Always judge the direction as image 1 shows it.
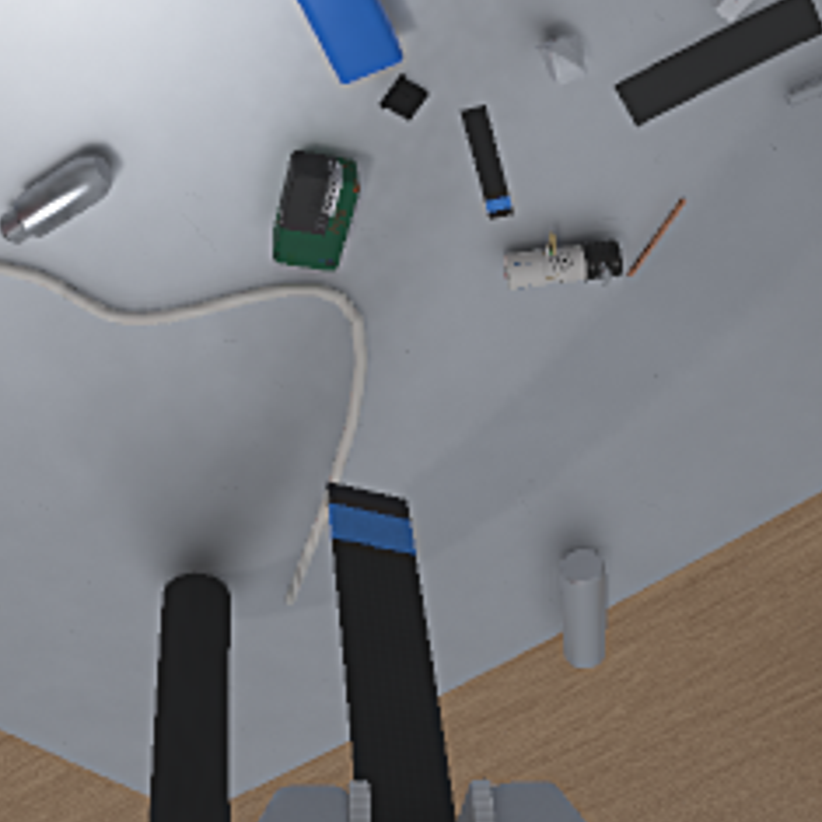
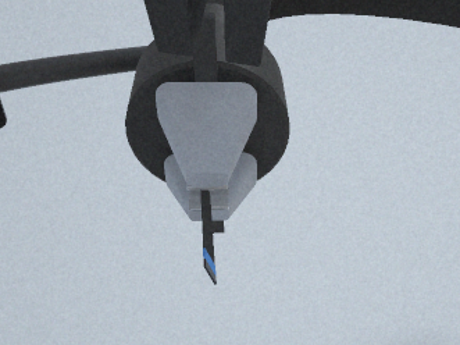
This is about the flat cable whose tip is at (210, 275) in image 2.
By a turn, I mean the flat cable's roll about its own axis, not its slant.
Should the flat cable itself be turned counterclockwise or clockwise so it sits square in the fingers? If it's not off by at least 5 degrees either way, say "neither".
counterclockwise
